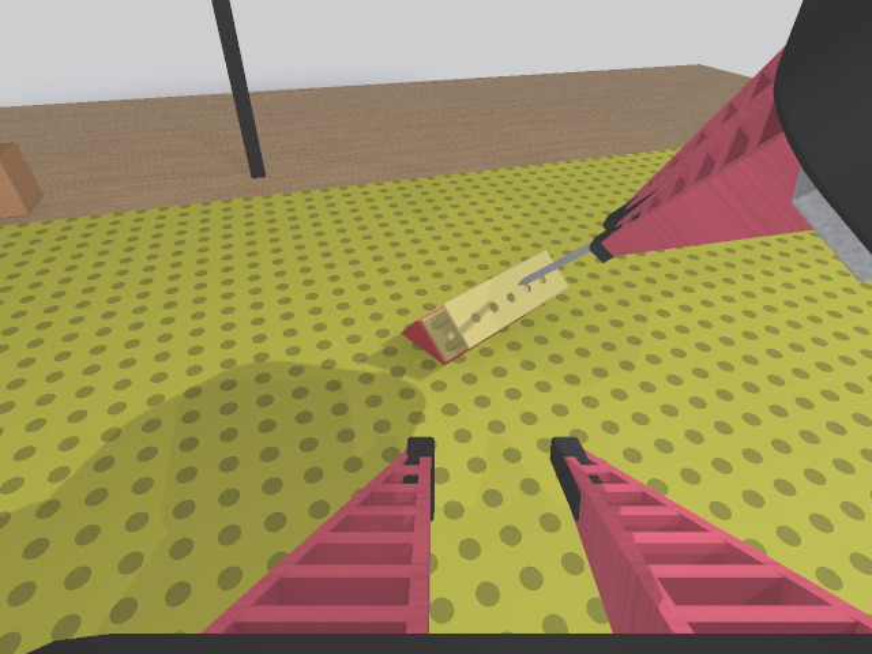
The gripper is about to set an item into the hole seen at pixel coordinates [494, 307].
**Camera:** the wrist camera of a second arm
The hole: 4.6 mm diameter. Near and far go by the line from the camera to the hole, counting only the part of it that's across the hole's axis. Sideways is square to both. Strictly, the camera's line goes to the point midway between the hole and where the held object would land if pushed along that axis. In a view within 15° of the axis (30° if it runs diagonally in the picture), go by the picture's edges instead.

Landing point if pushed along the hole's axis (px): [503, 294]
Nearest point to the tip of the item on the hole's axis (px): [508, 298]
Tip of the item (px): [517, 285]
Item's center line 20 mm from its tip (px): [546, 270]
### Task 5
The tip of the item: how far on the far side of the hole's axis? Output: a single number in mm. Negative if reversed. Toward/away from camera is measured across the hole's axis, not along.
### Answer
10
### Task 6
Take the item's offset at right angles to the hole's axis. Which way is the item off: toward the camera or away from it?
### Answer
Away from the camera, 10 mm.
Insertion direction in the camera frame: [-0.44, 0.31, 0.84]
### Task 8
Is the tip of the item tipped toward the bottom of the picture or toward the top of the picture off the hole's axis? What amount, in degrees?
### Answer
4 degrees up
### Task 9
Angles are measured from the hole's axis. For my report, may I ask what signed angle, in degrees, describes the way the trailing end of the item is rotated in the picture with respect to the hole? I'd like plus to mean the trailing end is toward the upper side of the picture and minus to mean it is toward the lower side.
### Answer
-4°
